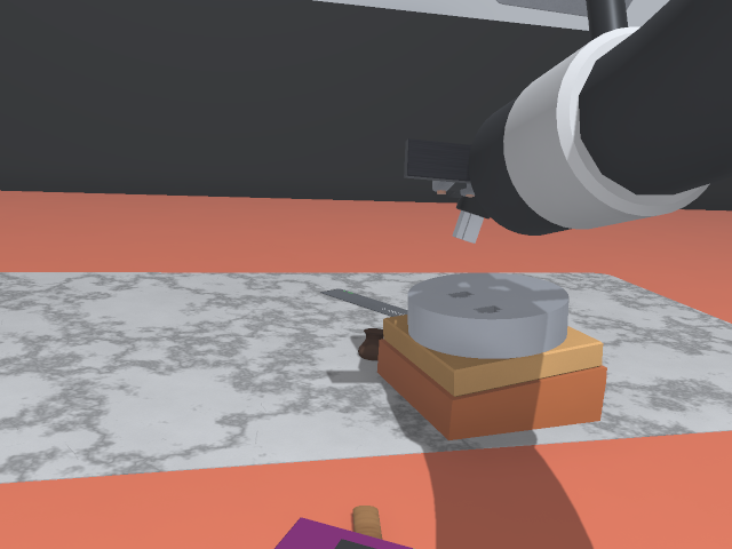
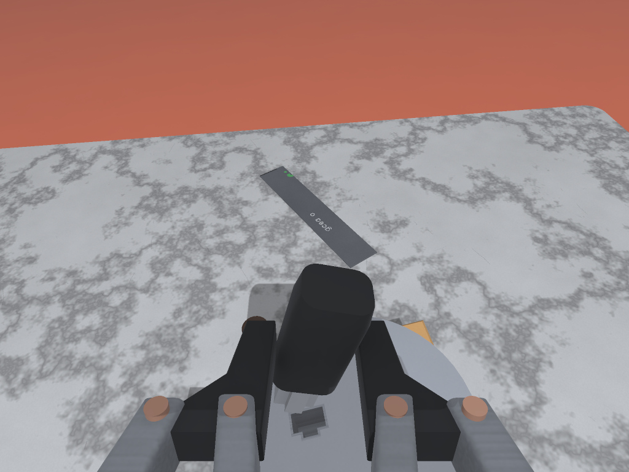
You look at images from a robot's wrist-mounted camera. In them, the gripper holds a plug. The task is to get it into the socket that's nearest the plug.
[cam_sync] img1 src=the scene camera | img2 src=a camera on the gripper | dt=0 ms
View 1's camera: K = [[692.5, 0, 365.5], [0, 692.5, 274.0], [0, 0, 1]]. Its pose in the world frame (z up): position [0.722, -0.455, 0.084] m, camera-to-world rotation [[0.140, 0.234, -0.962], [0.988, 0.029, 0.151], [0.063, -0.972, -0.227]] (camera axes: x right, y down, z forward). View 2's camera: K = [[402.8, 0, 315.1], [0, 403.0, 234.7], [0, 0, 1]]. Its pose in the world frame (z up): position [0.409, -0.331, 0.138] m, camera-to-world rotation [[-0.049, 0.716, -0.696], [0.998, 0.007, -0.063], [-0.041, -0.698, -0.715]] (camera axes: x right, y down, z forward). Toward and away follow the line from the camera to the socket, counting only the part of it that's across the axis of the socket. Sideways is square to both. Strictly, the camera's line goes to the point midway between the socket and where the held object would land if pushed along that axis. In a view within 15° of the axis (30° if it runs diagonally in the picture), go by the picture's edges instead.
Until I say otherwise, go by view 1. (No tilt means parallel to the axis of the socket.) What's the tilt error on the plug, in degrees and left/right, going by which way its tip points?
19° left

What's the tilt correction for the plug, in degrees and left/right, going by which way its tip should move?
19° right

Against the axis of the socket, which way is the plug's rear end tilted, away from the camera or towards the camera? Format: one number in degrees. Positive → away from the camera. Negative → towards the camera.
+12

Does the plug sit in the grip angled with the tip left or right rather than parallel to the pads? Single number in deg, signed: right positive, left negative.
-13

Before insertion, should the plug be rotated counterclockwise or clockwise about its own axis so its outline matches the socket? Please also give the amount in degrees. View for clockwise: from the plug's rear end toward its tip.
11° counterclockwise

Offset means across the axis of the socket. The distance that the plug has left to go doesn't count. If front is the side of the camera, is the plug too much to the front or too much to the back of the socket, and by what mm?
Too much to the front, 3.2 mm.

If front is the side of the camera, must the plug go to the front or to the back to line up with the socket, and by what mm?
To the back, 3.2 mm.
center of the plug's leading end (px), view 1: x=463, y=239
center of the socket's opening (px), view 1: x=460, y=294
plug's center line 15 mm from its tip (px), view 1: x=472, y=213
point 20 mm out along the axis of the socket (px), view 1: x=460, y=260
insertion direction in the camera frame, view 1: [0.03, 0.96, 0.26]
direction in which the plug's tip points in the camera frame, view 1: [-0.31, 0.94, 0.11]
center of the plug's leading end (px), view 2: x=293, y=394
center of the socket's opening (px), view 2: x=308, y=419
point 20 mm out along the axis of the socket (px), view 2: x=298, y=398
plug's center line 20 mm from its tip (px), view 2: x=308, y=359
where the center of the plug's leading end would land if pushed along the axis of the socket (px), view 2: x=310, y=430
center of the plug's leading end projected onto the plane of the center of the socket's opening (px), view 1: x=463, y=296

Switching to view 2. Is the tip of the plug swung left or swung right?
It's swung left.
